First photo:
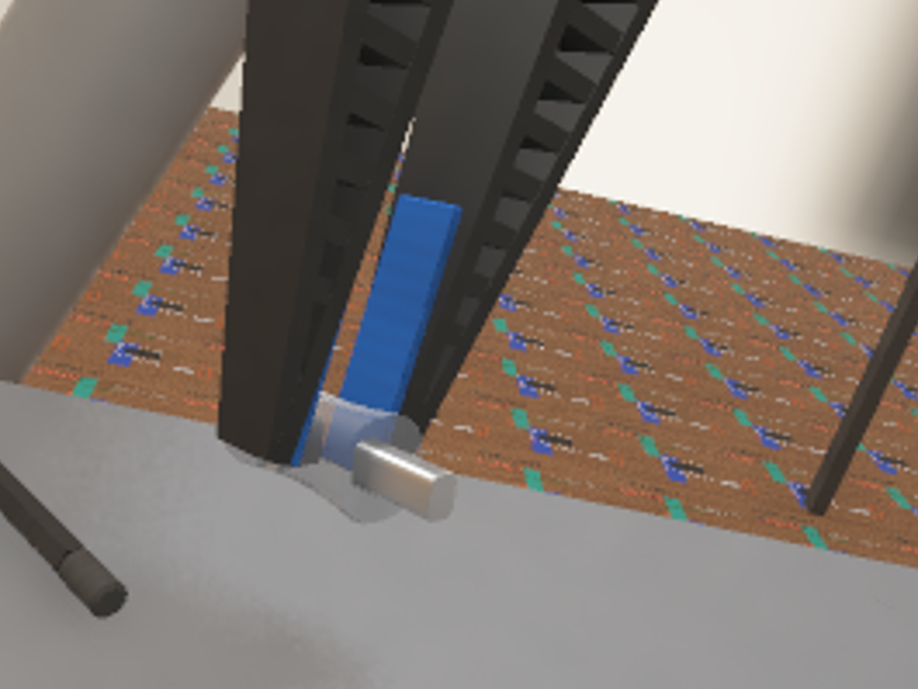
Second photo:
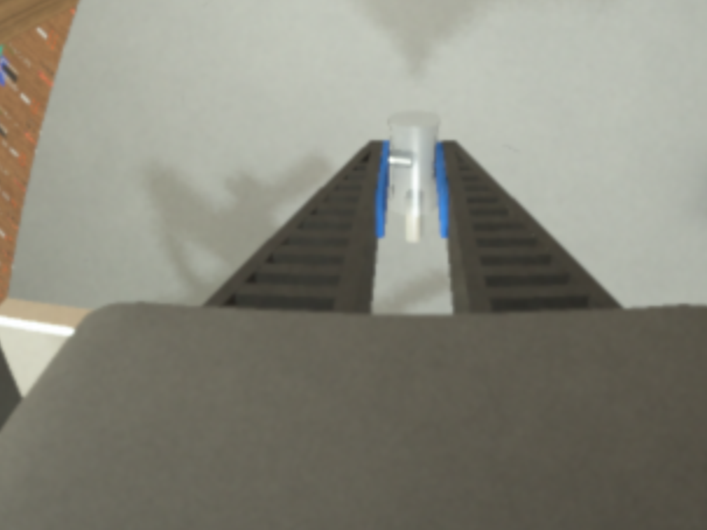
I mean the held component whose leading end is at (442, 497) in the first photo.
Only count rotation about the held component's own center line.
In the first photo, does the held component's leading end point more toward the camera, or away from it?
Toward
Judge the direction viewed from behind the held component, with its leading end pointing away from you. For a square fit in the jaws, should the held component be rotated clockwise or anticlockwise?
Anticlockwise
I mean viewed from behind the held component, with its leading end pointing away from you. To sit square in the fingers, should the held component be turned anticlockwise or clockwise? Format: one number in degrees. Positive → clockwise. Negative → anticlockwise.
-16.7
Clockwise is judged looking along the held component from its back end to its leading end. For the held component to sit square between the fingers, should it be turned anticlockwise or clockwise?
Anticlockwise
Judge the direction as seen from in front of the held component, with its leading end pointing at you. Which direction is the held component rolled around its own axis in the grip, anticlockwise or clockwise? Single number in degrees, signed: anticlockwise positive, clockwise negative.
16.7
